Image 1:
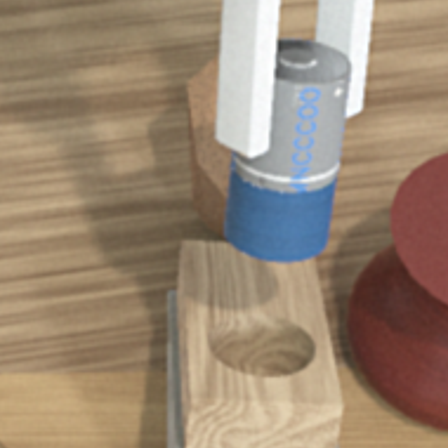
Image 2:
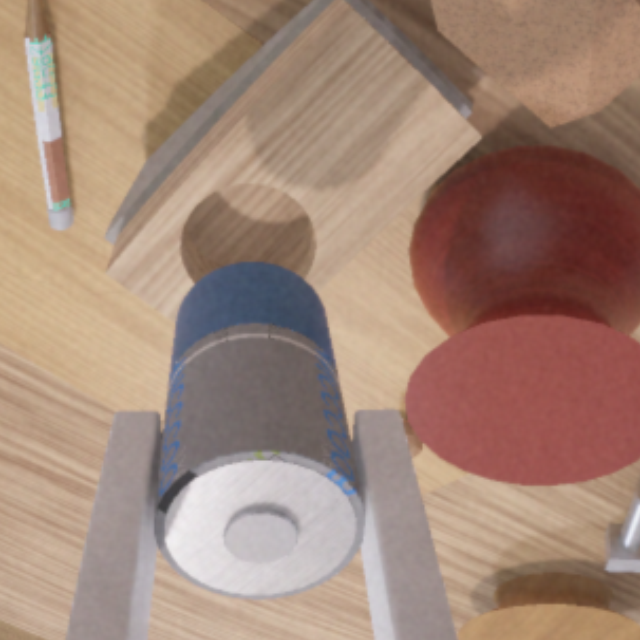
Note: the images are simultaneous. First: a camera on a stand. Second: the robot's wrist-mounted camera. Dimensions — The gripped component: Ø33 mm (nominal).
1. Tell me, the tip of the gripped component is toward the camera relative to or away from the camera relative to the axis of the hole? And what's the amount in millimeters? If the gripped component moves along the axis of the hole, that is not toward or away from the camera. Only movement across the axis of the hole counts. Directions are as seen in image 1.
away, 0.1 mm

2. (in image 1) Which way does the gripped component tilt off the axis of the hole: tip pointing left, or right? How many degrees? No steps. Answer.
0°

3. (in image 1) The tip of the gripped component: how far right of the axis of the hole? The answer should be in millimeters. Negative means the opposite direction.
0.0

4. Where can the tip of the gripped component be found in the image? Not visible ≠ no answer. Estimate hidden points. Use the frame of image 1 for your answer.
[275, 235]

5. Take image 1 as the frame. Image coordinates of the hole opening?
[261, 344]

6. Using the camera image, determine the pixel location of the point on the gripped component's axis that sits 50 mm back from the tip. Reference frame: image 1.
[293, 93]

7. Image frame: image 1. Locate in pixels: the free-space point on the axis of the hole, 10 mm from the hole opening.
[264, 319]

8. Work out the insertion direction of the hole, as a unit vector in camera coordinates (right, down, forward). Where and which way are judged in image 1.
[-0.06, 0.87, 0.50]

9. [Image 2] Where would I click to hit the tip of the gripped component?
[251, 329]

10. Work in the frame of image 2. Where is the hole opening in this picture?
[248, 247]

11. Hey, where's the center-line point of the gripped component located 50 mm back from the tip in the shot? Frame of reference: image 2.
[258, 485]

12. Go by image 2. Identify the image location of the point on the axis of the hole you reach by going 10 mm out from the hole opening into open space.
[248, 264]

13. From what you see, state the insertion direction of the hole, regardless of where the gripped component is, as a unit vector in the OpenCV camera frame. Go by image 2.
[-0.11, -0.58, 0.81]

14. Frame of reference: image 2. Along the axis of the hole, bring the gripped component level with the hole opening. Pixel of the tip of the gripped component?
[248, 247]

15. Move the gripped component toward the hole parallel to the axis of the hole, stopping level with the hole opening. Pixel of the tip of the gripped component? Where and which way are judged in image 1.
[261, 344]
